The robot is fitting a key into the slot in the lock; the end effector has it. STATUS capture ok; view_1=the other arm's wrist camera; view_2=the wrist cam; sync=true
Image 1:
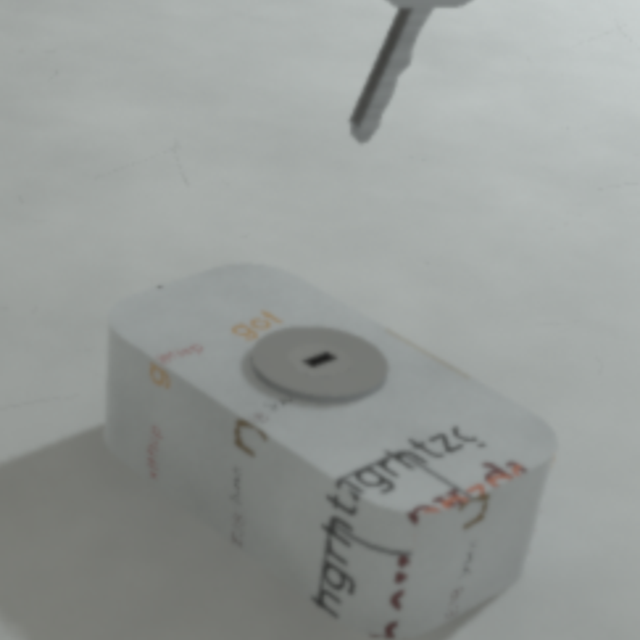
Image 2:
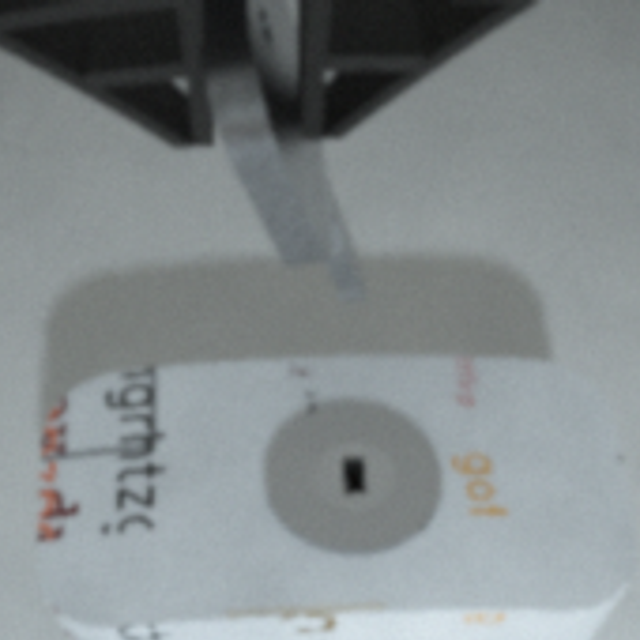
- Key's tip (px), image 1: x=358, y=139
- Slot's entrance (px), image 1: x=319, y=359
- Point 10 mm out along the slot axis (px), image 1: x=326, y=311
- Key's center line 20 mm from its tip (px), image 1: x=409, y=27
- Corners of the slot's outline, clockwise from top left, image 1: x=301, y=361, x=326, y=351, x=338, y=358, x=312, y=368
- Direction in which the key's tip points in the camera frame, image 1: [-0.35, 0.65, 0.68]
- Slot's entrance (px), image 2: x=354, y=475
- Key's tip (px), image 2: x=355, y=295
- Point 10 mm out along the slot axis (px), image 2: x=357, y=439
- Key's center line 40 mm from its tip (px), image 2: x=264, y=79
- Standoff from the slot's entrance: 42.8 mm
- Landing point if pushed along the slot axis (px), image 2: x=341, y=477
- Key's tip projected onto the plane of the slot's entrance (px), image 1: x=327, y=363

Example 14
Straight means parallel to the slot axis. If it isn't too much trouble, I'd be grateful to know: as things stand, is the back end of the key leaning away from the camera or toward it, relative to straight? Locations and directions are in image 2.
Toward

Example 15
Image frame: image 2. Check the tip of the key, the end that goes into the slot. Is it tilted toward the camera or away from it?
Away from it

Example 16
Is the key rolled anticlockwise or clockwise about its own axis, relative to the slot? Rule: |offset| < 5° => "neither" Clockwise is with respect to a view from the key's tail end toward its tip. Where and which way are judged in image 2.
neither

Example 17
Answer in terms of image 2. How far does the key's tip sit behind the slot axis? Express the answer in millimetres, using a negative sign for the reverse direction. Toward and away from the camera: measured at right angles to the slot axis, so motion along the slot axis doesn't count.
-0.6

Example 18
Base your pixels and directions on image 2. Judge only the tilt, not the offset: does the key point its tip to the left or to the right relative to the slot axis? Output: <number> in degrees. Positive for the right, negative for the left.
+12

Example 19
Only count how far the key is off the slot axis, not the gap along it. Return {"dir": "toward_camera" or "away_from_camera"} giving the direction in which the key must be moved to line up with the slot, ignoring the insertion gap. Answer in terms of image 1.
{"dir": "away_from_camera"}

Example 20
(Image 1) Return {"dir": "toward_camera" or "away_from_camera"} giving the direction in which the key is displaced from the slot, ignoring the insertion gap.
{"dir": "toward_camera"}
